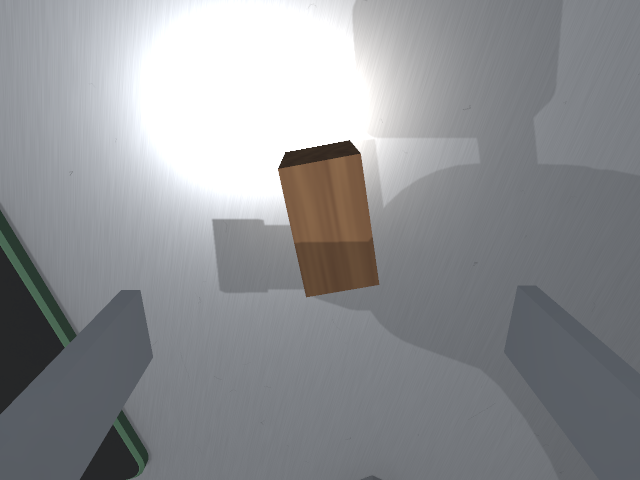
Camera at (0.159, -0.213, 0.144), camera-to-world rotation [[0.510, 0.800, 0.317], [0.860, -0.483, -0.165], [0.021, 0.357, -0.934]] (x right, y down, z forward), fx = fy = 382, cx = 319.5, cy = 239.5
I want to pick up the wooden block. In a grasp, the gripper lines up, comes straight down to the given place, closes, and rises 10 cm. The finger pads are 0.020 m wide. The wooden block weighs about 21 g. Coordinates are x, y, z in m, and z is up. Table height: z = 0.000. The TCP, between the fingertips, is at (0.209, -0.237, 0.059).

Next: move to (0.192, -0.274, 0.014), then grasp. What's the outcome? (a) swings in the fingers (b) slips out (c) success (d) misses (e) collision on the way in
e

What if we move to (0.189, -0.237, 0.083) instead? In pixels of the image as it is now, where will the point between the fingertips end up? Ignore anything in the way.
(282, 314)

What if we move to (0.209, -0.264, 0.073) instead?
(233, 405)

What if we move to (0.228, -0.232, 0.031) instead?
(369, 310)

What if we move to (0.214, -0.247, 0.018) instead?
(309, 281)
